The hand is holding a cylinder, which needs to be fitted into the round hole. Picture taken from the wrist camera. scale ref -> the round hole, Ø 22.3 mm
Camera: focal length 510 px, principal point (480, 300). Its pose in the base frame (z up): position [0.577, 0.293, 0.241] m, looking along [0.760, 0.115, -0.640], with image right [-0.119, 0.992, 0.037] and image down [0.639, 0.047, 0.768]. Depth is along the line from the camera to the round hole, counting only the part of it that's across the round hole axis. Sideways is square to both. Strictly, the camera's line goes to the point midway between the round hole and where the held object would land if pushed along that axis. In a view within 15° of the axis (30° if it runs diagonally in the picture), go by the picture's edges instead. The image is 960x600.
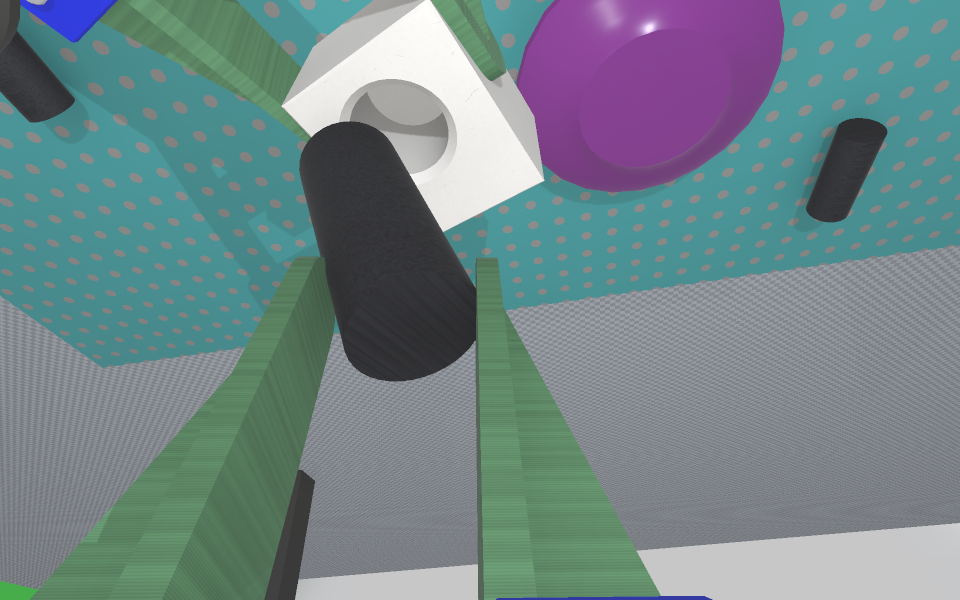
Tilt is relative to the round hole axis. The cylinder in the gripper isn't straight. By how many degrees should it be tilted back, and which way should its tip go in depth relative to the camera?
12°, tip toward the camera

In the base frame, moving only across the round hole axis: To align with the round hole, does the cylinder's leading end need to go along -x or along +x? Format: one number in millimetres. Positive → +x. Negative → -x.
-7

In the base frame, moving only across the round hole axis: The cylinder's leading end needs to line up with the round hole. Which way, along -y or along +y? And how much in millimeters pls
+y, 10 mm

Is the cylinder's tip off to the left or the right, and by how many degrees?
The left, 18°

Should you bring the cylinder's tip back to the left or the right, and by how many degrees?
The right, 18°

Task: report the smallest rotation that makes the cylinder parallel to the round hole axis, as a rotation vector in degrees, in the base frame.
[20, 7, 1]

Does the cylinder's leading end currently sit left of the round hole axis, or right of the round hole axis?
Left

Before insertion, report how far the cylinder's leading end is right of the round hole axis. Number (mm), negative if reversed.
-9

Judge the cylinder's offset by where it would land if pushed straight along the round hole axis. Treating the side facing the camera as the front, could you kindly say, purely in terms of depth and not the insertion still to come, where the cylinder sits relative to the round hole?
Behind it

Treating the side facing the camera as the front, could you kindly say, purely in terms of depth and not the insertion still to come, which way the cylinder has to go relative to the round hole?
Toward the front

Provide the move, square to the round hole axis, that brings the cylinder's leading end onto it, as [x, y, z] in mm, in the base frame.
[-6.6, 10.3, 0.1]
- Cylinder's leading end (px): (350, 169)
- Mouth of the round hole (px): (398, 137)
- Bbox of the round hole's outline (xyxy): [348, 88, 448, 179]
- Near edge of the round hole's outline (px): (411, 91)
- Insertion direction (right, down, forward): [-0.01, -0.74, 0.68]
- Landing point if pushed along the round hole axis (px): (353, 158)
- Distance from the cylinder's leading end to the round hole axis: 12 mm
